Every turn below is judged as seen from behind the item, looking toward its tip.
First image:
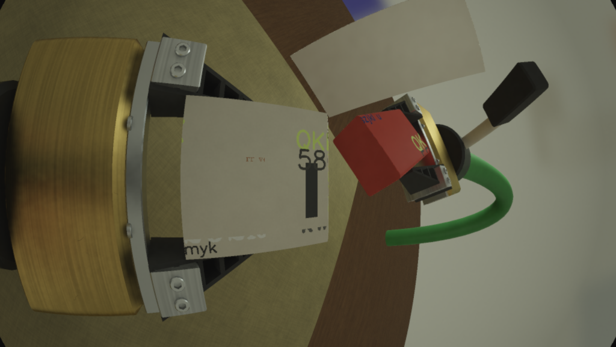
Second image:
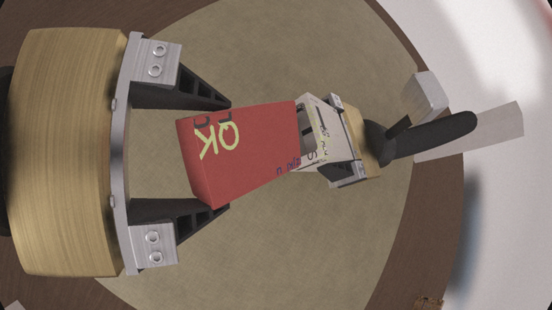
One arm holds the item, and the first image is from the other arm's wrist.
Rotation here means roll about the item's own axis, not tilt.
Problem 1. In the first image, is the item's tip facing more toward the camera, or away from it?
Toward

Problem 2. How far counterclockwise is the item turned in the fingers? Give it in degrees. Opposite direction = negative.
-7

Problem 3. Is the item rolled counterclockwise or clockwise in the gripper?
Clockwise

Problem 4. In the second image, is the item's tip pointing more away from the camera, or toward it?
Away
